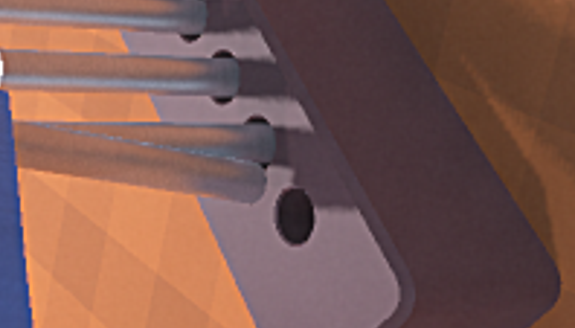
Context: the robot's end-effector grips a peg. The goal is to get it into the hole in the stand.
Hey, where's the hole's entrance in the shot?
(294, 216)
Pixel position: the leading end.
(251, 183)
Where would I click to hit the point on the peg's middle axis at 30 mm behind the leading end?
(55, 150)
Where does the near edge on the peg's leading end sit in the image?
(266, 182)
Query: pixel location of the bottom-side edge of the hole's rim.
(295, 244)
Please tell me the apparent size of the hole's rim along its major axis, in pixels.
56 px
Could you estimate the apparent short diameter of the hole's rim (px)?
36 px
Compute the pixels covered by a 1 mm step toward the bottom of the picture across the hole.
8.1
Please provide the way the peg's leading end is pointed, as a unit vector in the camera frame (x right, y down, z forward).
[0.84, 0.17, 0.52]
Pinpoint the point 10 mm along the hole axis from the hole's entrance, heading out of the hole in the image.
(229, 218)
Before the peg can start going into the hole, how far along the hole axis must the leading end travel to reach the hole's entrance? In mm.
4.1 mm
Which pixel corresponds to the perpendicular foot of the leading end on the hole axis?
(268, 217)
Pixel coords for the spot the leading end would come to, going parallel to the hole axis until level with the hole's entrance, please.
(277, 182)
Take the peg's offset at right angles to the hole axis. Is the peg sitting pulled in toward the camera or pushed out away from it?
Pushed out away from the camera, 2.9 mm.
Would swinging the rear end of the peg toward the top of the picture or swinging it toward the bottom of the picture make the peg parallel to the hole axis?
Down
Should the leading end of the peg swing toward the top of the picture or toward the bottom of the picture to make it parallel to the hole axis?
Up
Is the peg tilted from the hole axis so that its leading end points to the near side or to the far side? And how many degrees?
Far side, 5 deg
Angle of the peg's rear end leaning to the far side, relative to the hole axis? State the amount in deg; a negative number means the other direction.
-5
